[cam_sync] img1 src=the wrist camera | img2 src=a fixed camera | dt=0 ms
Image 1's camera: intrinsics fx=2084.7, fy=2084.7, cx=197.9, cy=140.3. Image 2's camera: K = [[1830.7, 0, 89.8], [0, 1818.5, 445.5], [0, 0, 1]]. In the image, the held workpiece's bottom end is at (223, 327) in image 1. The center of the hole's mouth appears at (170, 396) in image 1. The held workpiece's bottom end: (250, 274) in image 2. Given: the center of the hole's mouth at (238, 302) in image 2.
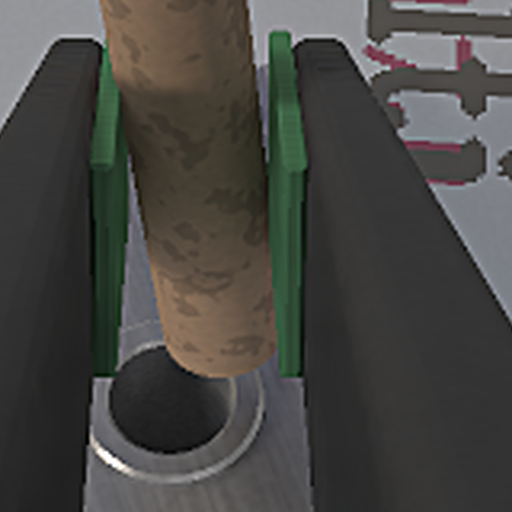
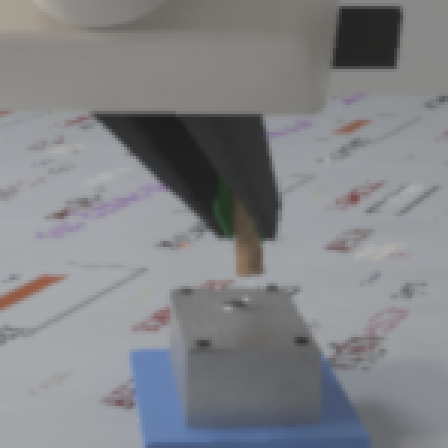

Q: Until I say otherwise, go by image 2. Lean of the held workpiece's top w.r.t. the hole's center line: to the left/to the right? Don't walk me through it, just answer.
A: left
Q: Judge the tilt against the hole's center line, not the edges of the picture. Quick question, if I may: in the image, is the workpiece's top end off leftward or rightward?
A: It is off 4° leftward.
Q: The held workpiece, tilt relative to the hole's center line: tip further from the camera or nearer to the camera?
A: nearer
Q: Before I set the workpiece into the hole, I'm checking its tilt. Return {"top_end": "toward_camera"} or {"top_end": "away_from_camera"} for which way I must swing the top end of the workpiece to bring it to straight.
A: {"top_end": "toward_camera"}
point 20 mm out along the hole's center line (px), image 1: (167, 253)
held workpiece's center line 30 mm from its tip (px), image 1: (181, 47)
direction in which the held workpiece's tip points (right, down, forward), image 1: [0.10, 0.65, 0.75]
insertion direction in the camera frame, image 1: [0.00, 0.59, 0.80]
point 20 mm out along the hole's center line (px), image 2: (238, 242)
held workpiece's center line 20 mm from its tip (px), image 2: (246, 213)
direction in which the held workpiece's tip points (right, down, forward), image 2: [0.09, 0.98, 0.20]
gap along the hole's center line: 9.6 mm
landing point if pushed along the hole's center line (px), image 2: (250, 303)
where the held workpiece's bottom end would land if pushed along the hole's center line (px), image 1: (222, 391)
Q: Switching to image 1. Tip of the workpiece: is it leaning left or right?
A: Right.
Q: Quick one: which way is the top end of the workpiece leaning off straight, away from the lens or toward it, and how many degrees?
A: Away from the lens, 4°
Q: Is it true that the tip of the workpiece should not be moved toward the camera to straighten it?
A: Yes
